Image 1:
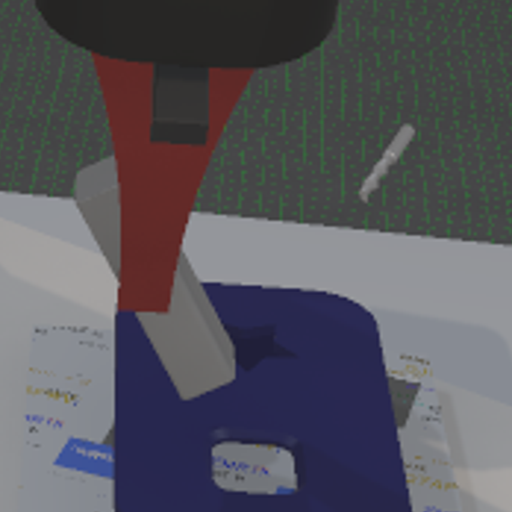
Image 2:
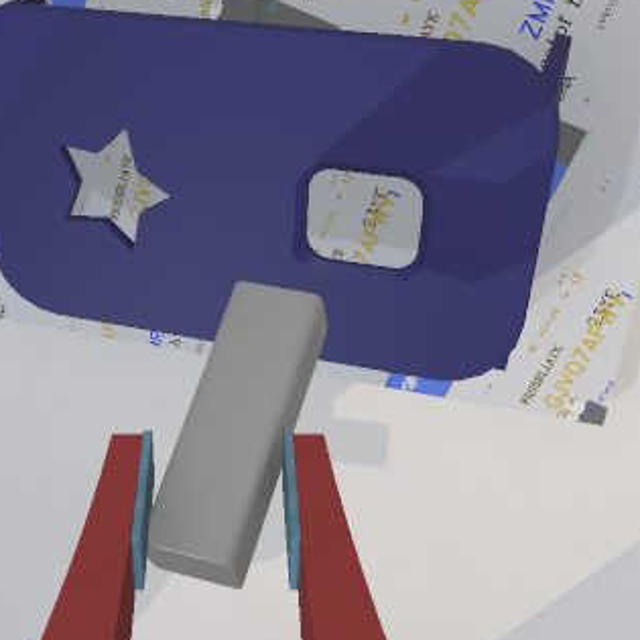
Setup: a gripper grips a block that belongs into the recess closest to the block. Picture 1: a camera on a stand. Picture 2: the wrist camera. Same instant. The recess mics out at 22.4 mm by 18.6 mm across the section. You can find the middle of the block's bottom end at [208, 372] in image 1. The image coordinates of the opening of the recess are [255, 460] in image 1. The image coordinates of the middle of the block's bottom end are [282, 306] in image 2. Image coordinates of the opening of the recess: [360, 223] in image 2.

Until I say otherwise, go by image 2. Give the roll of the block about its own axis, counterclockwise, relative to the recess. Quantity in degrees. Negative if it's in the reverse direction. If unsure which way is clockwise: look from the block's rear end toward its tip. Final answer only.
0
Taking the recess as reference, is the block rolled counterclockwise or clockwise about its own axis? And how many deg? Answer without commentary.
0 degrees
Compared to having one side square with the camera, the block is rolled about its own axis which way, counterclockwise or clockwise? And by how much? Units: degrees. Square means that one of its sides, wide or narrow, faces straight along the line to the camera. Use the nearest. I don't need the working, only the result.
18 degrees counterclockwise
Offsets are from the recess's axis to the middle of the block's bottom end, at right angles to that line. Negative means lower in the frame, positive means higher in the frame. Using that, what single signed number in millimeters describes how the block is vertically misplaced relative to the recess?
-11.8 mm
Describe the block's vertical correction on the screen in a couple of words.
Move it up
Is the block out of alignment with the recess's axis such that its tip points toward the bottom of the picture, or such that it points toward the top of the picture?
up
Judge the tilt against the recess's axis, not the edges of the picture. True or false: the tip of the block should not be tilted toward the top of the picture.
True
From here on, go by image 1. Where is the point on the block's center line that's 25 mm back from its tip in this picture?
[159, 282]
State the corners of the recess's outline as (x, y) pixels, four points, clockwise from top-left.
[211, 430], [293, 436], [299, 491], [215, 485]
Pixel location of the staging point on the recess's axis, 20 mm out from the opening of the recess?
[264, 383]
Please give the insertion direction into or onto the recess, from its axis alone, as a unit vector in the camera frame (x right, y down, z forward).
[-0.08, 0.87, 0.48]
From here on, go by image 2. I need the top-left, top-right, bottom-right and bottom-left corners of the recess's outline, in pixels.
[306, 169], [424, 183], [413, 277], [302, 260]
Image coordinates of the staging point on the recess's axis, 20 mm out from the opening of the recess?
[333, 266]
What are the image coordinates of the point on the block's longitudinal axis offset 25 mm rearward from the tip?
[241, 421]
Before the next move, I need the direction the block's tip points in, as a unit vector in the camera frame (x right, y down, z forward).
[0.31, -0.89, 0.35]
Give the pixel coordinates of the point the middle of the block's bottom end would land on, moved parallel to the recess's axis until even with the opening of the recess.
[305, 272]
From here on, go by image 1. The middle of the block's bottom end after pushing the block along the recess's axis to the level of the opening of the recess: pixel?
[201, 431]
